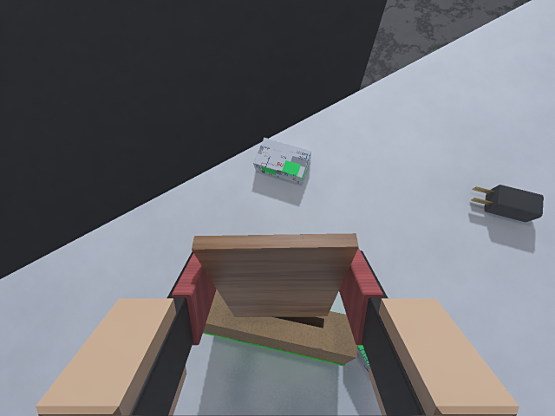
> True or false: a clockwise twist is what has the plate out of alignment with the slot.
False
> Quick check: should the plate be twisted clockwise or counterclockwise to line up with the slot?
clockwise
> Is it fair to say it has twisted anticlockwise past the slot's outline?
Yes
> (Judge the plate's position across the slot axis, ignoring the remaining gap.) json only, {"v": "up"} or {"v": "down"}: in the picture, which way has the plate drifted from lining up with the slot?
{"v": "down"}
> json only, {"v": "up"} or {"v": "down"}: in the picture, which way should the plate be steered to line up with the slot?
{"v": "up"}
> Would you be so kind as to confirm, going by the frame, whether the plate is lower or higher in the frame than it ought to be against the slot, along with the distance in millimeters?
Lower, 4 mm
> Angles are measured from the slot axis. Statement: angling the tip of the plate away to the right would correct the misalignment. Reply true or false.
false
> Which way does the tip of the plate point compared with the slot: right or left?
Right
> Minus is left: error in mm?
-1 mm
